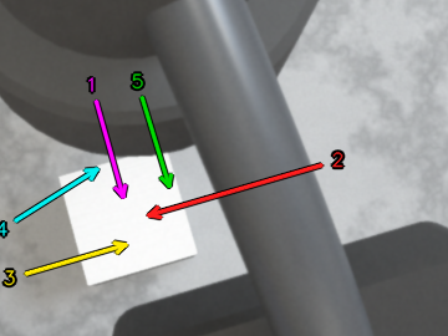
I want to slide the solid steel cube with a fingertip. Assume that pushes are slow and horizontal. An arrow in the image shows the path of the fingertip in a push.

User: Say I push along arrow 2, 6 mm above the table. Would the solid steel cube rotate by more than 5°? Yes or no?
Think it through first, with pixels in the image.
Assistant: The push goes from (321, 165) to (149, 215).
In the image, it goes mostly left.
The center of mass is at (129, 219).
The push's line passes through the center of mass.
Pushing left, through the center of mass, slides it with almost no turn.
Answer: No
